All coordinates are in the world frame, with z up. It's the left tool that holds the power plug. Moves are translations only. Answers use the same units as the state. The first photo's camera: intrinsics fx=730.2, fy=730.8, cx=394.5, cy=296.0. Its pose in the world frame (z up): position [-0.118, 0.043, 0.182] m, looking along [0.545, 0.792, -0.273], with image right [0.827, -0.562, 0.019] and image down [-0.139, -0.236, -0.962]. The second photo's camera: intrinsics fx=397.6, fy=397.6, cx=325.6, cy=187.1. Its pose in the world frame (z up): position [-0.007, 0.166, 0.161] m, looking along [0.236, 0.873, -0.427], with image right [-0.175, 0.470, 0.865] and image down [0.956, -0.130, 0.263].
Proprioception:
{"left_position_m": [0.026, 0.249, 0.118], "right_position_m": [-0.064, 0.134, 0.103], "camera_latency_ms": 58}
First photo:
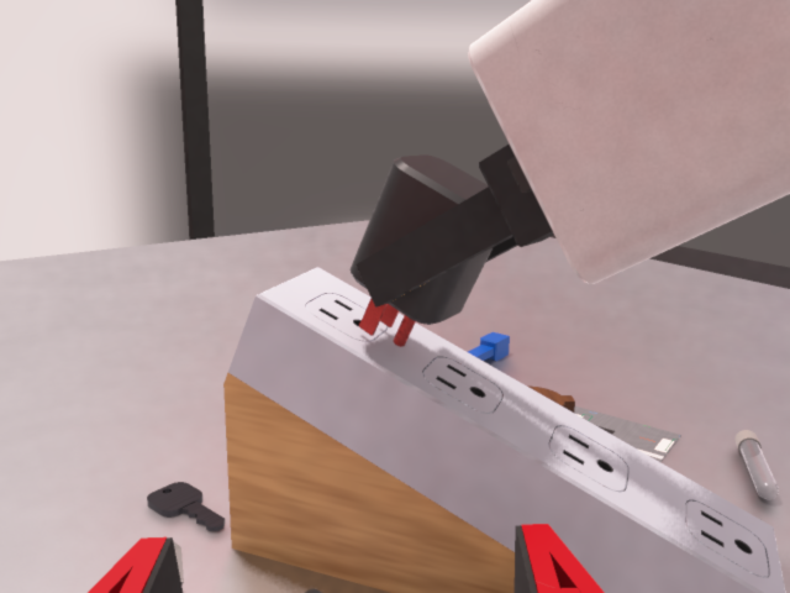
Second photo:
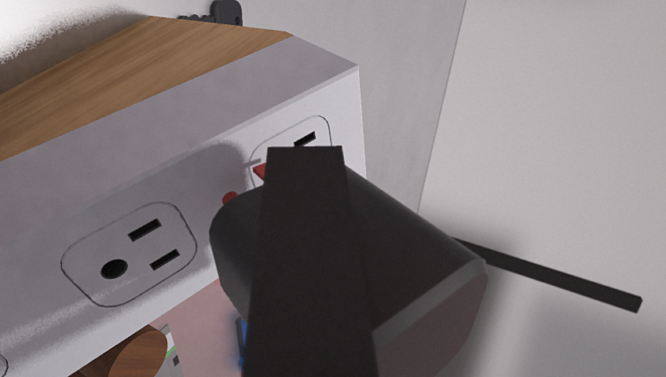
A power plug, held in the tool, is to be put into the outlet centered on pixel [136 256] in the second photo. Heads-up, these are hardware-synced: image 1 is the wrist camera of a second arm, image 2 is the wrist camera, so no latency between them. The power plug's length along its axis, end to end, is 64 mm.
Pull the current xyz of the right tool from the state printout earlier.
[-0.064, 0.134, 0.103]
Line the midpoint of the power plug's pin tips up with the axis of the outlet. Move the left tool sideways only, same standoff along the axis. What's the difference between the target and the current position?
[0.020, -0.024, -0.013]
